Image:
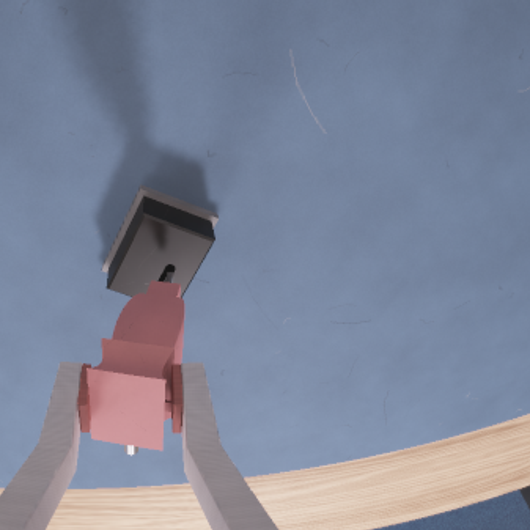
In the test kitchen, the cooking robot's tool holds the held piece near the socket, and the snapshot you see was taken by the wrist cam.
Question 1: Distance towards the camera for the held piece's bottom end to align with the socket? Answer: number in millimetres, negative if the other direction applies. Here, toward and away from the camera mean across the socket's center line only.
-3.6
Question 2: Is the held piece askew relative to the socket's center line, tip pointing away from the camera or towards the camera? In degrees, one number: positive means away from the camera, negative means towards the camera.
7
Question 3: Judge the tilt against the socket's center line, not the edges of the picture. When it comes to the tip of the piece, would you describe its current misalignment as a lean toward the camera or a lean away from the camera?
Away
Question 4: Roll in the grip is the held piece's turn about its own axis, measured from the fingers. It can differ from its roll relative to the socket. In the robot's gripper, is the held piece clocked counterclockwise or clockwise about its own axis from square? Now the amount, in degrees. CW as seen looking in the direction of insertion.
Clockwise, 1 deg
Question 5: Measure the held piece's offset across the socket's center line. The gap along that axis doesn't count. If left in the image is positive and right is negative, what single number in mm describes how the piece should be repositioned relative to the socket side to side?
+1.6 mm
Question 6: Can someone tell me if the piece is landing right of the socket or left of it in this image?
It's landing right of it.
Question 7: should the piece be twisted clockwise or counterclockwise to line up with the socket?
clockwise
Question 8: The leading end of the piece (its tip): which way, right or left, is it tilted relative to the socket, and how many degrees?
Right, 11°
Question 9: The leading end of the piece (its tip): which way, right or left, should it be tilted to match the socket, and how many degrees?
Left, 11°
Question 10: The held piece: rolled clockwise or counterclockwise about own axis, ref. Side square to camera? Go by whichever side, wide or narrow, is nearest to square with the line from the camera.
Counterclockwise
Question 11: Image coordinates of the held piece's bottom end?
(170, 284)
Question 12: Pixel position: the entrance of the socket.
(165, 277)
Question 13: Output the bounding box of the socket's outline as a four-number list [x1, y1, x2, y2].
[156, 264, 175, 289]
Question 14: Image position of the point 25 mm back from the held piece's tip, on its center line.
(157, 322)
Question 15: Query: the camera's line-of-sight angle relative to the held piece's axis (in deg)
32 deg
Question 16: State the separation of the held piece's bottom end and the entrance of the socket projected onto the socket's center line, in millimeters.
9.9 mm
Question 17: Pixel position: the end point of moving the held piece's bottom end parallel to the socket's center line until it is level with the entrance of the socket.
(169, 269)
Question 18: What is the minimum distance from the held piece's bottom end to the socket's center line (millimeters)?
4.0 mm
